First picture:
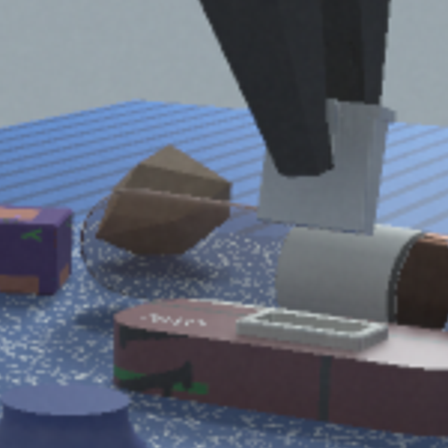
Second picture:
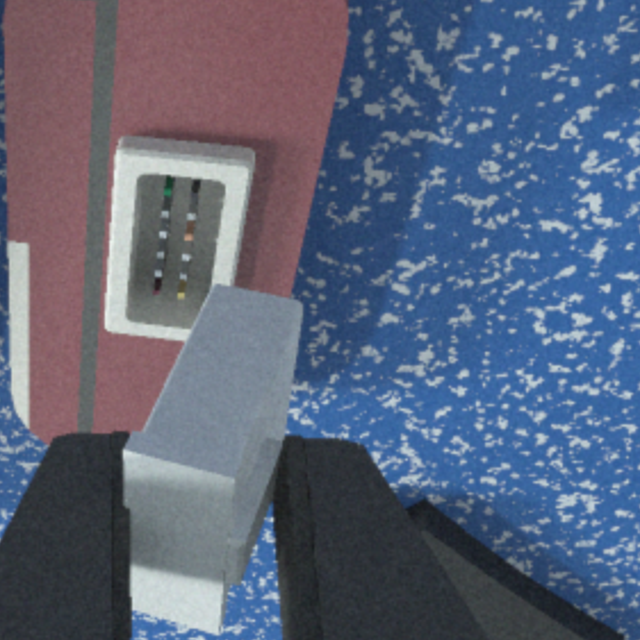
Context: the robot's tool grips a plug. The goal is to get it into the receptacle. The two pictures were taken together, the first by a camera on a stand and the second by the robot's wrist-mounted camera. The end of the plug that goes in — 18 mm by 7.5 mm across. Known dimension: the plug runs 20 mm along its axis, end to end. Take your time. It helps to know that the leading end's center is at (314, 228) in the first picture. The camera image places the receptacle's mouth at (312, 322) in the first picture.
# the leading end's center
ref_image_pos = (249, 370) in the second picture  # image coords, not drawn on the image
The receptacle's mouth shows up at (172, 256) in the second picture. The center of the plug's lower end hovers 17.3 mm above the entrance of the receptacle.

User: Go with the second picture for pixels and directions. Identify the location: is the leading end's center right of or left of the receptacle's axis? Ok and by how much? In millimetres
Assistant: Right, 8.2 mm

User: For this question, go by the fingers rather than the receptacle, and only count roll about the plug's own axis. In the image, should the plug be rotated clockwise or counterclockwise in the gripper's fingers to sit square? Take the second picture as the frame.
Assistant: clockwise

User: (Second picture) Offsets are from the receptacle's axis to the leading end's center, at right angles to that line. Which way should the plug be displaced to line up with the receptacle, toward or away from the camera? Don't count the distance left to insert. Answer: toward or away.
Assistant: away

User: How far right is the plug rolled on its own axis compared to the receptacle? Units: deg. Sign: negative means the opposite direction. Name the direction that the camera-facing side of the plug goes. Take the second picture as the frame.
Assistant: -4

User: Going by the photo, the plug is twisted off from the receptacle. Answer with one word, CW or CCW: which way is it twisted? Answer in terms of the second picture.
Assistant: CCW
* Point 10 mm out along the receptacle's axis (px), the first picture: (315, 263)
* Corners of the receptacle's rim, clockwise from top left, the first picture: (251, 319), (272, 311), (374, 325), (354, 333)
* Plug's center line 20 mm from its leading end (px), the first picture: (331, 104)
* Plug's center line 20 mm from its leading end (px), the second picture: (175, 546)
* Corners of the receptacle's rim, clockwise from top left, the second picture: (137, 171), (227, 181), (204, 331), (124, 321)
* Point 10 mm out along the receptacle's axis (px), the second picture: (160, 327)
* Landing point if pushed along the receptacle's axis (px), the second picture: (263, 239)
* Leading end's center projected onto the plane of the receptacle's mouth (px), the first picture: (309, 333)

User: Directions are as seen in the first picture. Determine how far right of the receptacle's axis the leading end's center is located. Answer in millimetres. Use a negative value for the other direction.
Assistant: -0.4
